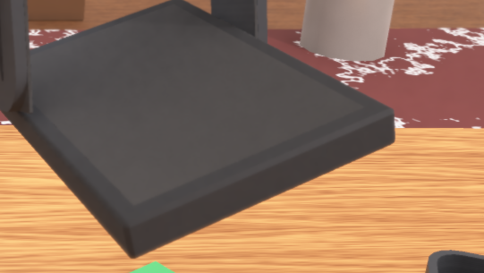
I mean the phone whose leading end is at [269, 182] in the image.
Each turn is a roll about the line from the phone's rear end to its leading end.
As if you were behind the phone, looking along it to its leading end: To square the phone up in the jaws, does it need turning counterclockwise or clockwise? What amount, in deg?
counterclockwise, 16°
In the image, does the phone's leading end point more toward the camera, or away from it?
toward
